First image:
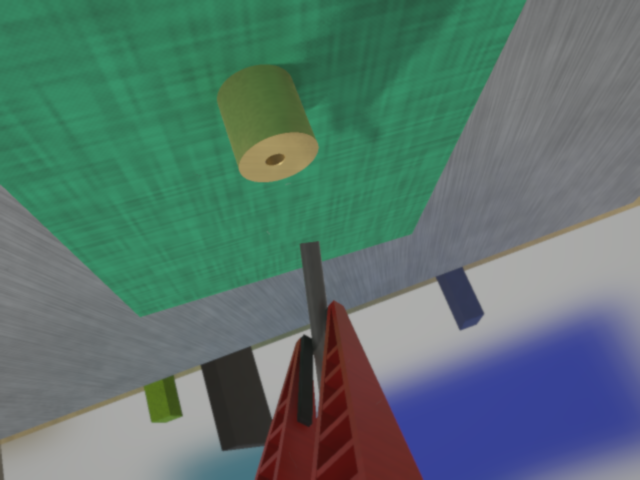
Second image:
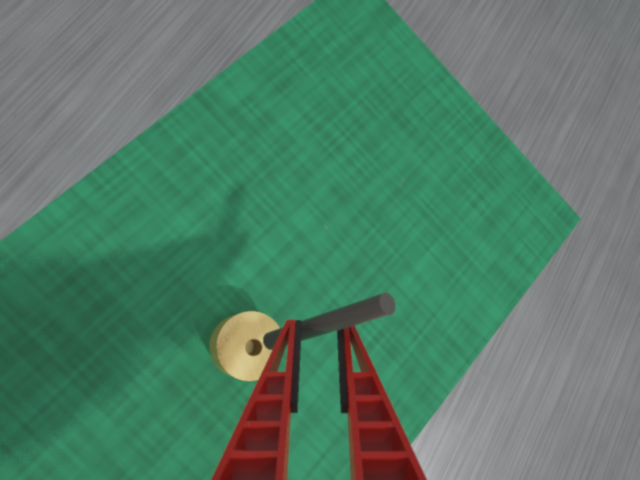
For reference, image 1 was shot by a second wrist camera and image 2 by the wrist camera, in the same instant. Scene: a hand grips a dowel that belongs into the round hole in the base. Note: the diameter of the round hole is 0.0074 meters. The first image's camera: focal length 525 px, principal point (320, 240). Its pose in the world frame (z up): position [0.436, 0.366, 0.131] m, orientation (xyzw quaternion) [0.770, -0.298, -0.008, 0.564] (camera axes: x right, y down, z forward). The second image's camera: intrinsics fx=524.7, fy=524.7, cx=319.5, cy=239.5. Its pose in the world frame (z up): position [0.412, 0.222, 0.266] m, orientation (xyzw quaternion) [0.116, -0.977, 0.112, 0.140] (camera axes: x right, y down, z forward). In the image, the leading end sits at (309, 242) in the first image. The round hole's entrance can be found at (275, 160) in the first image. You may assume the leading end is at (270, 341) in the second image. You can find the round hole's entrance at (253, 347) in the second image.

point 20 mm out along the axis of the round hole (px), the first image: (292, 207)
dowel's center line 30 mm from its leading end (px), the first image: (320, 328)
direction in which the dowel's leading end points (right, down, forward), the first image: [-0.13, -0.99, -0.01]
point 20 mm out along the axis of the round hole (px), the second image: (262, 347)
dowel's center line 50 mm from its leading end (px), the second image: (360, 312)
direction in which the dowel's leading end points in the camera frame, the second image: [-0.64, 0.32, 0.70]
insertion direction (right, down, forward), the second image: [-0.30, 0.19, 0.94]
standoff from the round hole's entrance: 33.7 mm
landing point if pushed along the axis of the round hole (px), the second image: (254, 341)
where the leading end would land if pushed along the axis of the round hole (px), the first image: (280, 161)
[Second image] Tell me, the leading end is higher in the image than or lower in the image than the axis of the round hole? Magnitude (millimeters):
higher, 2.6 mm
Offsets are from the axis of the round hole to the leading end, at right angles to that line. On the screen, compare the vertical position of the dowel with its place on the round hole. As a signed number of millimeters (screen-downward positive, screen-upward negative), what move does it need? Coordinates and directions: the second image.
+2.6 mm
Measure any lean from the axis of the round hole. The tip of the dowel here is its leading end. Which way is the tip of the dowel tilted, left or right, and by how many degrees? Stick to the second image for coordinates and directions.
Left, 23 degrees
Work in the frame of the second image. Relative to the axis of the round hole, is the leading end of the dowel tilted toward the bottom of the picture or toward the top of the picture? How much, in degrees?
down, 10 degrees
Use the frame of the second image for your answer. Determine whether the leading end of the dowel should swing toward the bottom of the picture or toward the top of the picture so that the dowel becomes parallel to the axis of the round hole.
up
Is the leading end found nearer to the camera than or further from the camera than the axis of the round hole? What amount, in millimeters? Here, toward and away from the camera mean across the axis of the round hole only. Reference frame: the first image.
further, 2.2 mm
